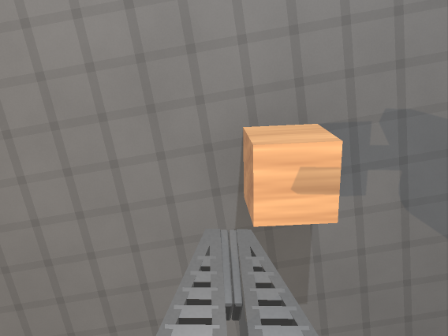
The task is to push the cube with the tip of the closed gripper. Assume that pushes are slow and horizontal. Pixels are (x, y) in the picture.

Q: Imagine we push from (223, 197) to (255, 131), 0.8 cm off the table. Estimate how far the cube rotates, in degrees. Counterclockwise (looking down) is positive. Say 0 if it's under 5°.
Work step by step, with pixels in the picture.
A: In the picture, it goes mostly up.
The center of mass is at (287, 172). Projected to the push's height, it's at (282, 164).
The push's line passes left of the center of mass.
Pushing up, left of the center of mass, turns it clockwise.
Answer: -38
